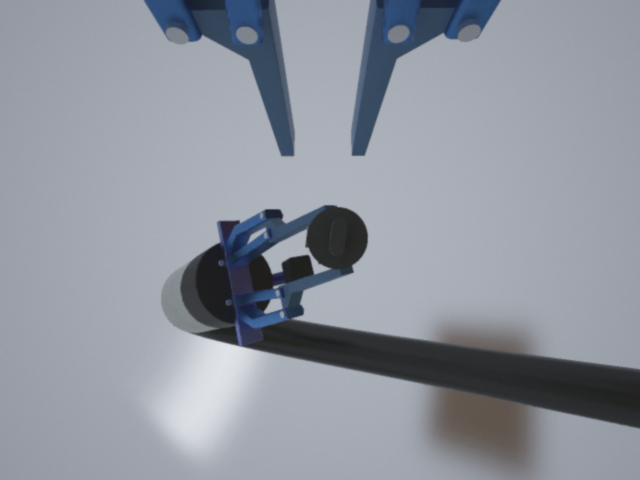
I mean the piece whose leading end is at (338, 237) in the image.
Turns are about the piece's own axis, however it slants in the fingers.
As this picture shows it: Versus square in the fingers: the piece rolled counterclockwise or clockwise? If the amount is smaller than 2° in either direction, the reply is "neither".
clockwise

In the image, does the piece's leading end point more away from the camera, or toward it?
toward

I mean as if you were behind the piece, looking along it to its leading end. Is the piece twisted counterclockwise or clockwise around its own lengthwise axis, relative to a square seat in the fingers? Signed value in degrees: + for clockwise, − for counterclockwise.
-19.9

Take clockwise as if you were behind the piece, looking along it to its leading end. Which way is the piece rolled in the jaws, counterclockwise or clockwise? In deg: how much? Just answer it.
counterclockwise, 19.9°
